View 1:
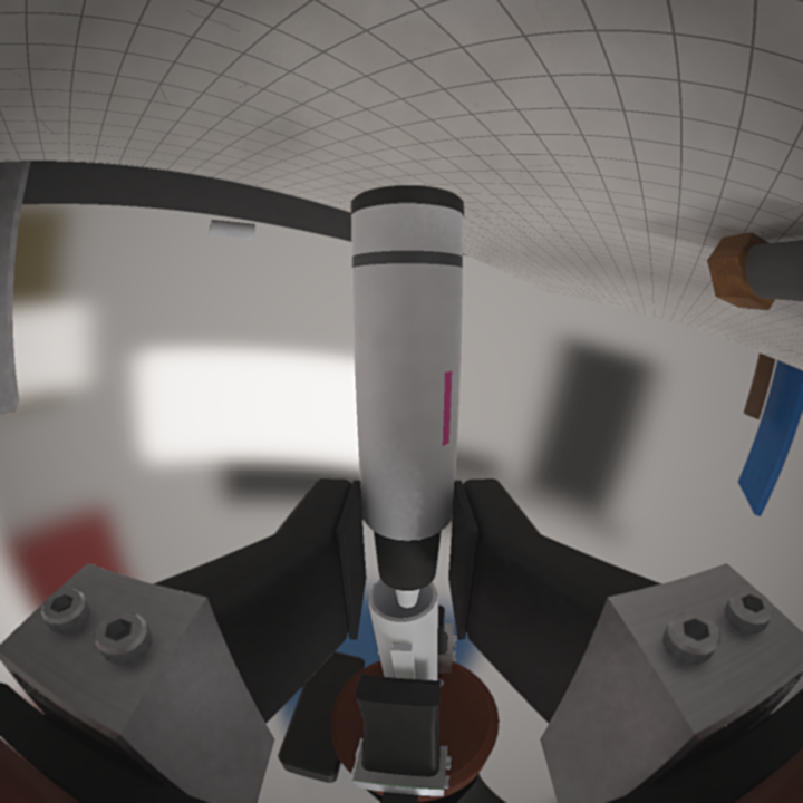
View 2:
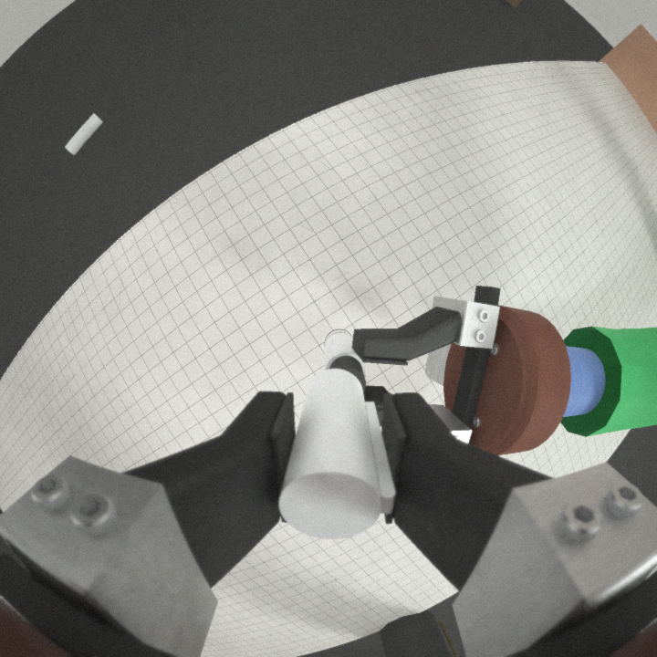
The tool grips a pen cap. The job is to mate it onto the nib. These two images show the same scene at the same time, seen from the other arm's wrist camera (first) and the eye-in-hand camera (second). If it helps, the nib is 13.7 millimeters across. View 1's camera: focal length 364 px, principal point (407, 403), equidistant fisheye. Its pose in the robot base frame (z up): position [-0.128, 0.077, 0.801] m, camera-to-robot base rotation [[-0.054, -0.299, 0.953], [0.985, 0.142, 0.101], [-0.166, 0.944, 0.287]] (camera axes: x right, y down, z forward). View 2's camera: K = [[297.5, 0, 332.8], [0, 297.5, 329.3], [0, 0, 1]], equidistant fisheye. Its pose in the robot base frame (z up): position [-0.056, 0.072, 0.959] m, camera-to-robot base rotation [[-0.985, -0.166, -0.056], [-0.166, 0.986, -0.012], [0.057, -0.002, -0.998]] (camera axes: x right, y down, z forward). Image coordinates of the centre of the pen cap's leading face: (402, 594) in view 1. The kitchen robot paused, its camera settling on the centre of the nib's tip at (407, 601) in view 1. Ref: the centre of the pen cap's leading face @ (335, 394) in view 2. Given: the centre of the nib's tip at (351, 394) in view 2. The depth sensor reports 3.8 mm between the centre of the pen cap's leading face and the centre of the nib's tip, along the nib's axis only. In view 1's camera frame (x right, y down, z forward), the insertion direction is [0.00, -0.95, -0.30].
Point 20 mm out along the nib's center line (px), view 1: (407, 647)
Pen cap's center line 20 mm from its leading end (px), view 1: (406, 637)
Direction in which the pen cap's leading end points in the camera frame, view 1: [-0.05, -0.94, -0.34]
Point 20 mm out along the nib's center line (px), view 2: (357, 422)
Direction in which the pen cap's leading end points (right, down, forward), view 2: [0.02, -0.21, 0.98]
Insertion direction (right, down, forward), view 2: [-0.03, -0.16, 0.99]
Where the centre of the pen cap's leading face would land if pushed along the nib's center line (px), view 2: (334, 389)
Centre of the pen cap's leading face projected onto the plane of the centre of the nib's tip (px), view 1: (402, 584)

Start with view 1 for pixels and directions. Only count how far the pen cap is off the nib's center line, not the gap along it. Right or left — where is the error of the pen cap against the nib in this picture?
Left

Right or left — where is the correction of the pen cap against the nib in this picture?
Right

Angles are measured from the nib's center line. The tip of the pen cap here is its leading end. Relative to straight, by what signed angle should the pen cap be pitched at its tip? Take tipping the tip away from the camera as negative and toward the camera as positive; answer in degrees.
-3°

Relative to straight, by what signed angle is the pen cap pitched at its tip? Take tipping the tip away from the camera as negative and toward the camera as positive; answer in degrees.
+3°

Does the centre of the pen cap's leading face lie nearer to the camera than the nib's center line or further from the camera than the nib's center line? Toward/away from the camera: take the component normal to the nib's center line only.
Further

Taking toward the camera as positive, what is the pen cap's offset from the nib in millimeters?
-6 mm

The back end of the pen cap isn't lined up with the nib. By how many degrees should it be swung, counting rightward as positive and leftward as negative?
-3°

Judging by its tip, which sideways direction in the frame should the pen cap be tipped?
Right

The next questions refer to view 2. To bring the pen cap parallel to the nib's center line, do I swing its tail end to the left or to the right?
Right

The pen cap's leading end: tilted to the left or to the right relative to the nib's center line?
Right
